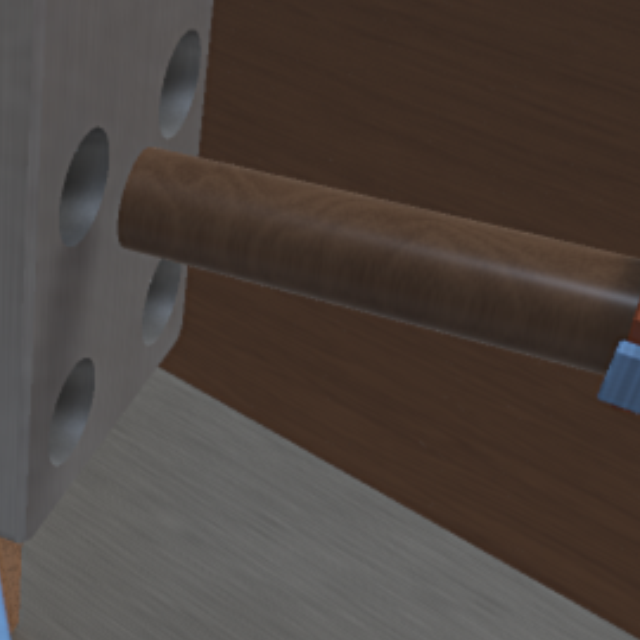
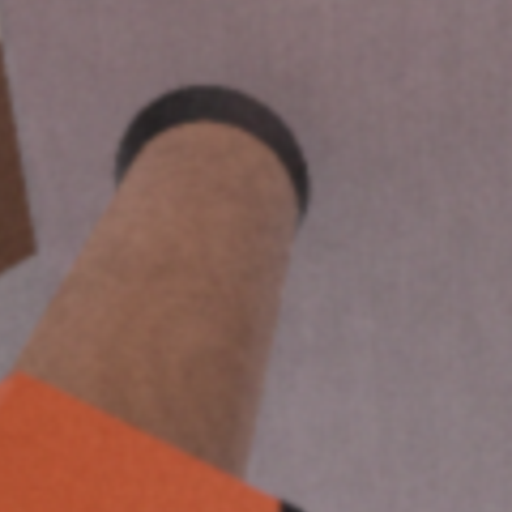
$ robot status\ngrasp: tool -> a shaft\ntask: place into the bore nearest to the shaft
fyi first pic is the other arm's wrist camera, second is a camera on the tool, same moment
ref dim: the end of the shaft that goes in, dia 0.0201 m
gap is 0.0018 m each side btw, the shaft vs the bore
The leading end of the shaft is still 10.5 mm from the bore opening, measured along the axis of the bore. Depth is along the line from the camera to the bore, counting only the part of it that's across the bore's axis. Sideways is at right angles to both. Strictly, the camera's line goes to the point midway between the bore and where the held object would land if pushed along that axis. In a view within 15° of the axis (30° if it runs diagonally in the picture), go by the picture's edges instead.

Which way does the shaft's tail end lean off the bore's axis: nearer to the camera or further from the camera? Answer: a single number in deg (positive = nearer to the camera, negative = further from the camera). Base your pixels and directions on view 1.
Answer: 0
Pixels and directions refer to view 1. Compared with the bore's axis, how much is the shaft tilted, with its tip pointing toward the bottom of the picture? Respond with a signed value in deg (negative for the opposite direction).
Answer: 0
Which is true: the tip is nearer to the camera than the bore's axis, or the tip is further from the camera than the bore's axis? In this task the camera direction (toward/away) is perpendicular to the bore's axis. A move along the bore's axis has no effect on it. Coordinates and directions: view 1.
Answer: Further
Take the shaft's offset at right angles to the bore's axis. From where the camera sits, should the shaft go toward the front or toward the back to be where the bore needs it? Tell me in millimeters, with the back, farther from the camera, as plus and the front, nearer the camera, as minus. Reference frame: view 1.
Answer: -0.9 mm
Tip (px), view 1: [138, 197]
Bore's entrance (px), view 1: [84, 187]
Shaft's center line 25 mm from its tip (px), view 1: [268, 230]
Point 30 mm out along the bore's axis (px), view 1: [237, 225]
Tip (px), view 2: [210, 210]
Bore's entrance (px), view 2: [212, 185]
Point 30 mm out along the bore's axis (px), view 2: [179, 266]
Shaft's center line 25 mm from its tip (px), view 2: [182, 284]
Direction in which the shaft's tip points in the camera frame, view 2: [-0.02, -0.51, 0.86]
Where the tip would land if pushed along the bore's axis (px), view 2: [220, 185]
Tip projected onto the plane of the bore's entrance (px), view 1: [86, 185]
